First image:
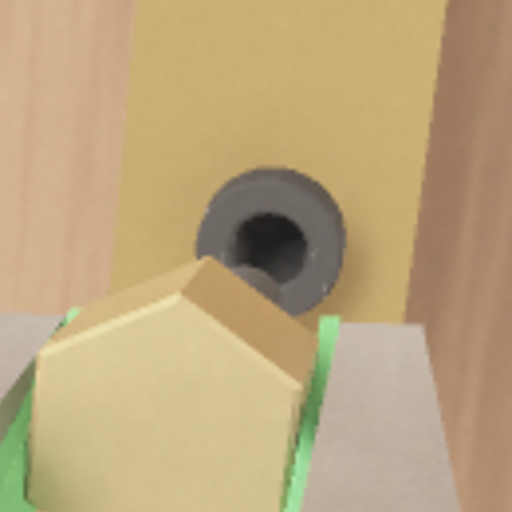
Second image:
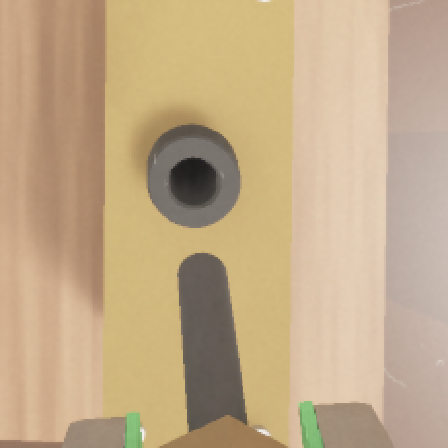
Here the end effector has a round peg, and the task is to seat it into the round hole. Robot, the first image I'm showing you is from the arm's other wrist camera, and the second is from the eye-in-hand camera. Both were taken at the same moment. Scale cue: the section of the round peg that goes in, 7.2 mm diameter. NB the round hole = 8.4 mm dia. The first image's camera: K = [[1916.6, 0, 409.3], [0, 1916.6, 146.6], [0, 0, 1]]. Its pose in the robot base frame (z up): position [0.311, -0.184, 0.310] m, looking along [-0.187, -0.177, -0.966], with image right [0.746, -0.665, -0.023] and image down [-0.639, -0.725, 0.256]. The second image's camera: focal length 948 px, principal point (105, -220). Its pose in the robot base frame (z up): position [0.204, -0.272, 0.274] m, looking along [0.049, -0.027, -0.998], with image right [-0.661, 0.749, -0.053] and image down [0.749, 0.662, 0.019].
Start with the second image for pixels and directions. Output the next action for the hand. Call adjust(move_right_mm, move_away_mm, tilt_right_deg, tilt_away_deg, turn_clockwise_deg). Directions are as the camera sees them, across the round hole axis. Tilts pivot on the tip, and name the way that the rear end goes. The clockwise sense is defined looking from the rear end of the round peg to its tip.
adjust(0.0, -2.7, 0, -9, 0)
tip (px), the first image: (245, 303)
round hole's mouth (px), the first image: (269, 251)
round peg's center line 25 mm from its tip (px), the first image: (211, 359)
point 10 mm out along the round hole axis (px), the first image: (260, 281)
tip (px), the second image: (202, 274)
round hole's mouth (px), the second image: (193, 182)
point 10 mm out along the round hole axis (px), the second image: (196, 209)
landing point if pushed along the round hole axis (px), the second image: (195, 198)
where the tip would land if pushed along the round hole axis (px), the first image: (269, 227)
